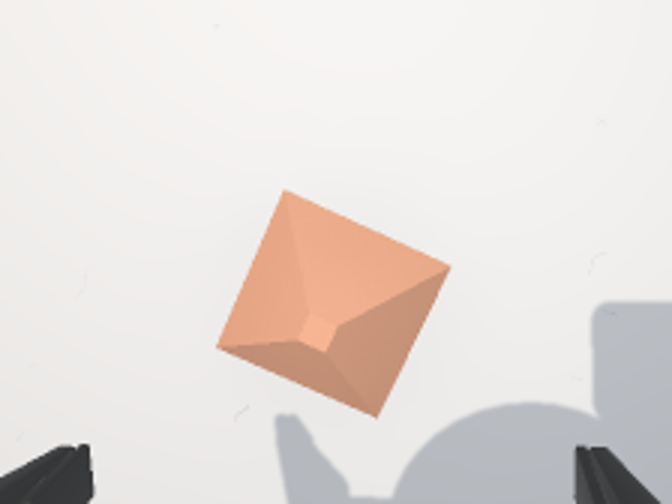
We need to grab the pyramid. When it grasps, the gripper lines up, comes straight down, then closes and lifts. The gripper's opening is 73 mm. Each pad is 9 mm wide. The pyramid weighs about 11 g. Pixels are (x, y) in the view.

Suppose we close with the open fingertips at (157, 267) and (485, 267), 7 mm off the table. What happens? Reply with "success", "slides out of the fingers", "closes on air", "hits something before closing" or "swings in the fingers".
slides out of the fingers
